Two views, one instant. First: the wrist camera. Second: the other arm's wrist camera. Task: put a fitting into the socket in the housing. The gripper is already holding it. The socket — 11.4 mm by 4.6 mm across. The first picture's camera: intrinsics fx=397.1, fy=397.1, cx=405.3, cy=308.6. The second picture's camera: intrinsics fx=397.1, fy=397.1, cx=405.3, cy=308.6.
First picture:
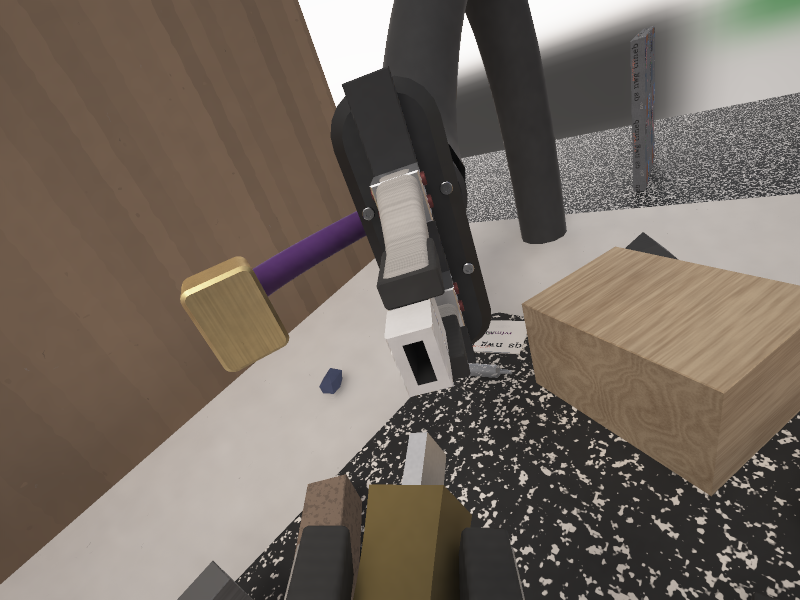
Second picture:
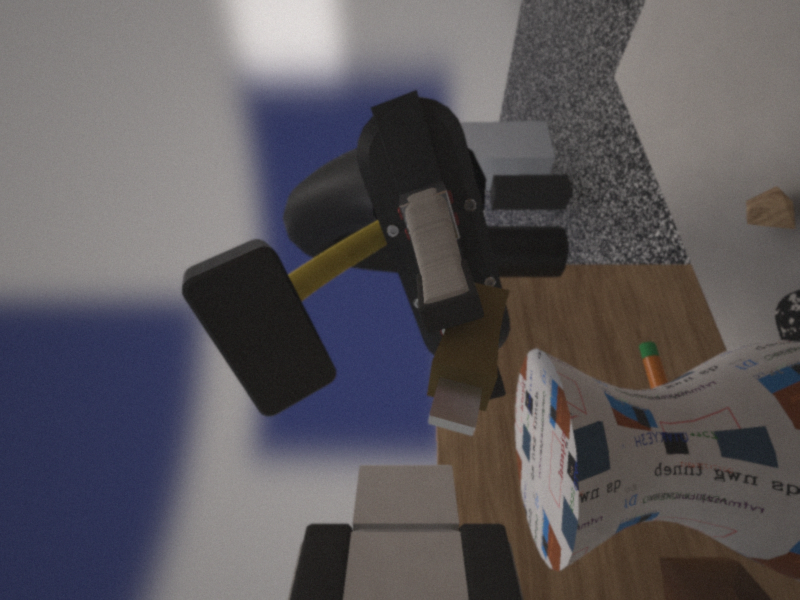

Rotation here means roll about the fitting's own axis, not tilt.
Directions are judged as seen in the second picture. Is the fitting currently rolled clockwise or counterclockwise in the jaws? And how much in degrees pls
Clockwise, 25°

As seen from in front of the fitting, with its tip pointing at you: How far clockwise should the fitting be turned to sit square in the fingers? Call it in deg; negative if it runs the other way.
-25

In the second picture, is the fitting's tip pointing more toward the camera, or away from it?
Toward

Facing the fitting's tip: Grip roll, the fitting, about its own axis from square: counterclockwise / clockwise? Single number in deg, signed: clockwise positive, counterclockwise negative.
+25

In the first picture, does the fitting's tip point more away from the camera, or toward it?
Away
